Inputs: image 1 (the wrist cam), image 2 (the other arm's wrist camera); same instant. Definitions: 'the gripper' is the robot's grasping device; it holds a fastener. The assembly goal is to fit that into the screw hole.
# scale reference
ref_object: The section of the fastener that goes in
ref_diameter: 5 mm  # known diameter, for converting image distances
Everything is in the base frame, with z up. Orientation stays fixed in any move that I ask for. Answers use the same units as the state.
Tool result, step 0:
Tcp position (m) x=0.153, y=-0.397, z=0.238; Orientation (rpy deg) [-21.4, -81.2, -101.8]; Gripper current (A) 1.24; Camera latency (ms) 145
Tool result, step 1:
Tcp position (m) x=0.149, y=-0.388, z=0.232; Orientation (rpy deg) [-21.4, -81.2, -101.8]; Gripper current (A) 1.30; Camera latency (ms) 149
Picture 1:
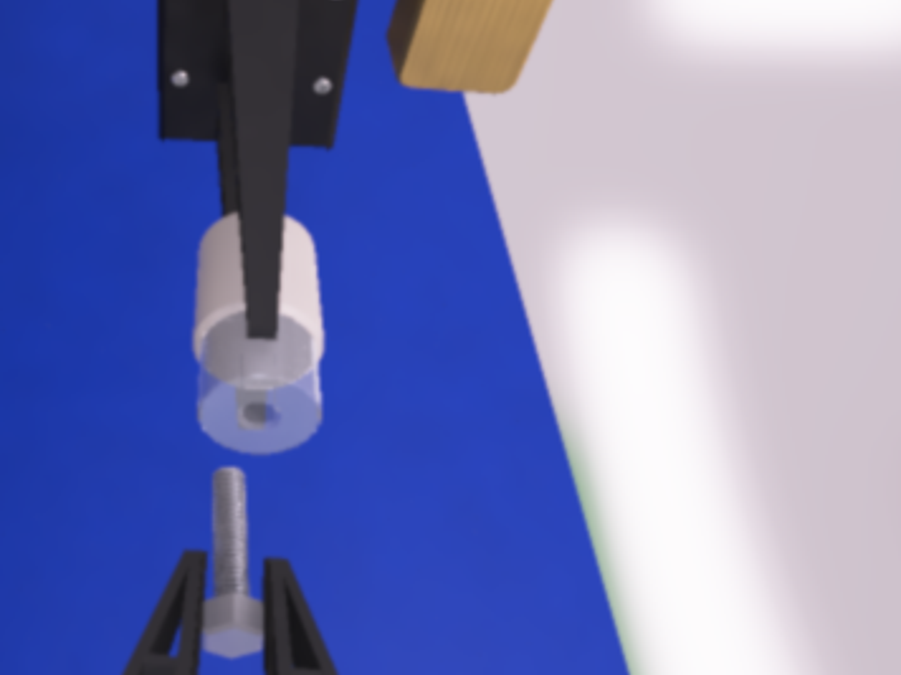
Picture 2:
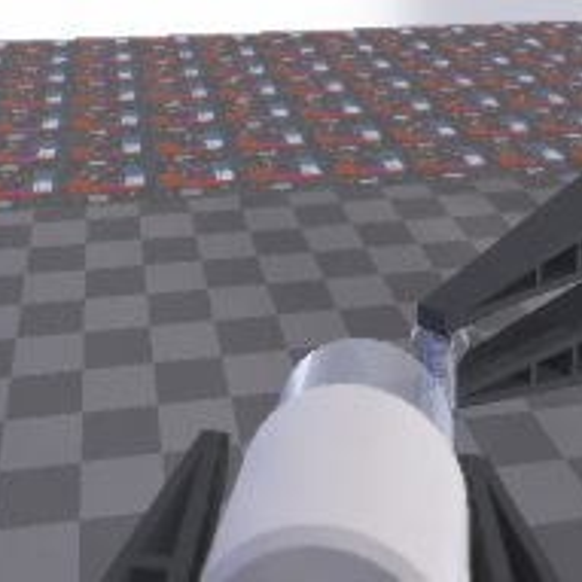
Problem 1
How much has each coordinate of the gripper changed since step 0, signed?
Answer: x=-0.004, y=0.009, z=-0.006
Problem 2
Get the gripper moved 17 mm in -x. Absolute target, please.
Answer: x=0.132, y=-0.388, z=0.232
